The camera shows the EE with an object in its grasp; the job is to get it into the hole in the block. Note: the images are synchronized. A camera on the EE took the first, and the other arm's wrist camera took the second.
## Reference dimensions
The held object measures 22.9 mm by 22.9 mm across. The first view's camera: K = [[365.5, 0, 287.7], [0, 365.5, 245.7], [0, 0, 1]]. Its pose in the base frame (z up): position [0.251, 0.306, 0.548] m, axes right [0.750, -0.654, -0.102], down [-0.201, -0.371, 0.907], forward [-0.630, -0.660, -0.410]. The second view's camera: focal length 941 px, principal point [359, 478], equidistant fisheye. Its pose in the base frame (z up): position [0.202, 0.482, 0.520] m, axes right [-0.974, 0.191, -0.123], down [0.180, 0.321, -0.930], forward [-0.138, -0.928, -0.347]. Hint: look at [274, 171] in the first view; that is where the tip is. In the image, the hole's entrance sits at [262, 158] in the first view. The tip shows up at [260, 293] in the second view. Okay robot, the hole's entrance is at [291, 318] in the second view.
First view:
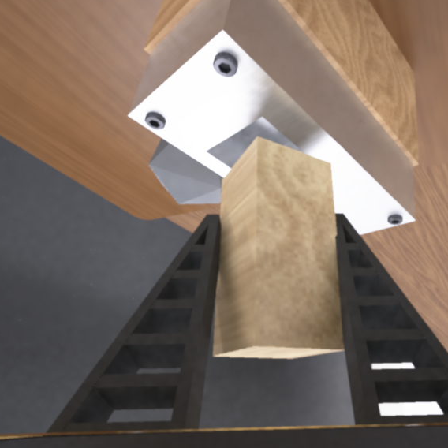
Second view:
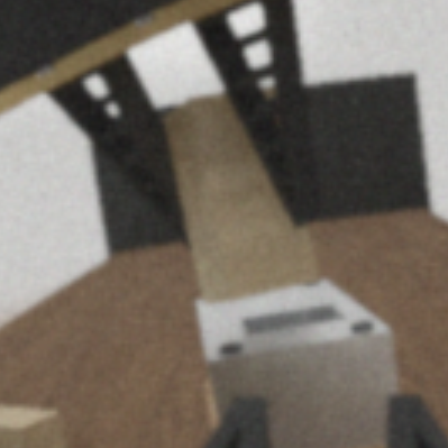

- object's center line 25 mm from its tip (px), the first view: [275, 253]
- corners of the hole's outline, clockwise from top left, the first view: [204, 151], [262, 116], [318, 165], [261, 189]
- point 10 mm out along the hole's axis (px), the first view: [257, 185]
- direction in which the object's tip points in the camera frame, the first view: [-0.02, -0.93, 0.37]
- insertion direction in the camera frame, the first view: [0.10, -0.91, 0.41]
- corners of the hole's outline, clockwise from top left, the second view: [239, 318], [331, 303], [348, 318], [246, 335]
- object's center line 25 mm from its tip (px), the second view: [239, 196]
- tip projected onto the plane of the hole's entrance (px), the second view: [264, 323]
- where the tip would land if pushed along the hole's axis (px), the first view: [277, 149]
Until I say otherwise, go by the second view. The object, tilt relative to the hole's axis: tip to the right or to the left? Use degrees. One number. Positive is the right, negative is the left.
4.0
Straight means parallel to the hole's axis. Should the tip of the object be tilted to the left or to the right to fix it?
The tip should be tilted to the left.
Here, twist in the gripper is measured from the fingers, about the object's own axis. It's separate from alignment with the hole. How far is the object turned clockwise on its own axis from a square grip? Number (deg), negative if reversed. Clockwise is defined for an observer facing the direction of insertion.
30.1
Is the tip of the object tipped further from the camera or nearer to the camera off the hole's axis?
nearer
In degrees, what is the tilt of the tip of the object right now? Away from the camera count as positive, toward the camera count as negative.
-6.5°
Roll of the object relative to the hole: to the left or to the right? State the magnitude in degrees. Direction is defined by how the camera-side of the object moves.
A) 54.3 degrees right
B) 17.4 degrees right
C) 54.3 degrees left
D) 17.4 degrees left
B
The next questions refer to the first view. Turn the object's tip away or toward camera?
away
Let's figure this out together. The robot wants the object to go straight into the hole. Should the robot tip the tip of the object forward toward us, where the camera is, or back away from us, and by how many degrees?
Back away from us, 1.8 degrees.
